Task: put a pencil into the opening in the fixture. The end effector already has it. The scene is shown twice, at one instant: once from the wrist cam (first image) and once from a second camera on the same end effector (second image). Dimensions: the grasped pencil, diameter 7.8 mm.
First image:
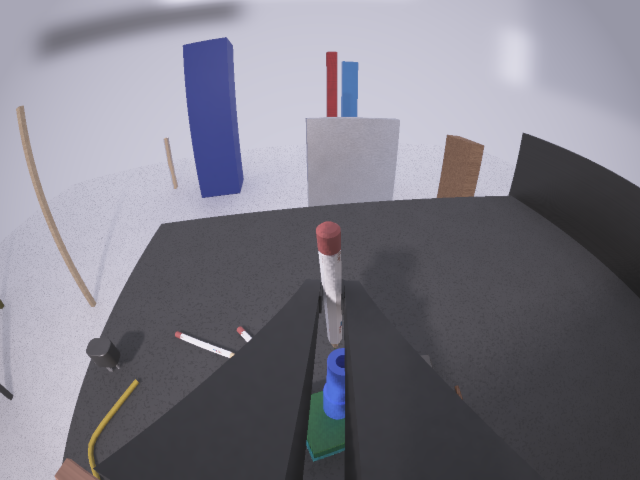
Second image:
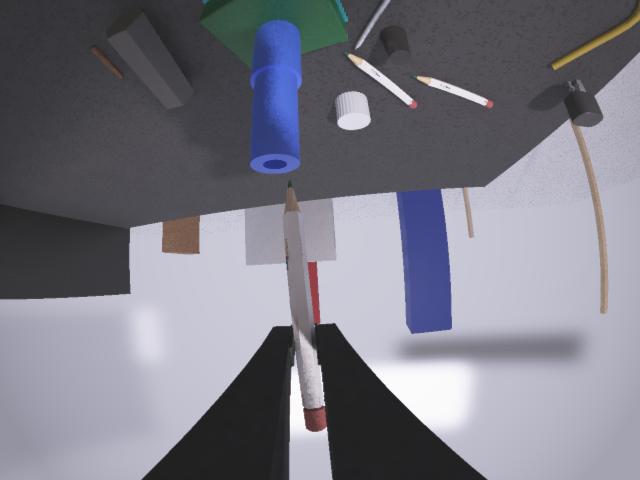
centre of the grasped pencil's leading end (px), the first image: [335, 348]
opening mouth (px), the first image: [343, 361]
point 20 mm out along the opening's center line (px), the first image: [345, 343]
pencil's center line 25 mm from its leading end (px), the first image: [334, 331]
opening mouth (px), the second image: [275, 164]
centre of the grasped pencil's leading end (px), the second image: [289, 180]
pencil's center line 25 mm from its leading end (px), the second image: [294, 237]
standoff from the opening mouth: 5 mm
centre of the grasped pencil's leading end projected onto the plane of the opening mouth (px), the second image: [289, 169]
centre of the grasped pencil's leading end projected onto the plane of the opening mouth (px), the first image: [335, 353]
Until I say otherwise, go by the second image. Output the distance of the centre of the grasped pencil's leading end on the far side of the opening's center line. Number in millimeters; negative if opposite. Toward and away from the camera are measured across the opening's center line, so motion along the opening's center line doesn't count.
5
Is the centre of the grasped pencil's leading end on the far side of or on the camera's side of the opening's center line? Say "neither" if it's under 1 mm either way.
far side
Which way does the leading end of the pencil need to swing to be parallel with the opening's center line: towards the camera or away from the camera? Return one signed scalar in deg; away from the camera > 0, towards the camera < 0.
-12
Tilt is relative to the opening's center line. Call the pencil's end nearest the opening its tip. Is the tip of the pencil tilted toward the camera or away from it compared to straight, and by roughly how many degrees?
Away from the camera, 12°
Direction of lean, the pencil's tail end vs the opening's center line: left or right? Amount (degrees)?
2° right
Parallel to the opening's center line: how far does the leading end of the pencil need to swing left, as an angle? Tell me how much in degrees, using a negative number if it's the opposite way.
-2
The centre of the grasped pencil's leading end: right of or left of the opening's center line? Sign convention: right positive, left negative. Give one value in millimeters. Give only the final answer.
6
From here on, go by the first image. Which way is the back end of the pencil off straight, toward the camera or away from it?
Toward the camera, by 12°.
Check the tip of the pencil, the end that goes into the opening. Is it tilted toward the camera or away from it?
Away from it
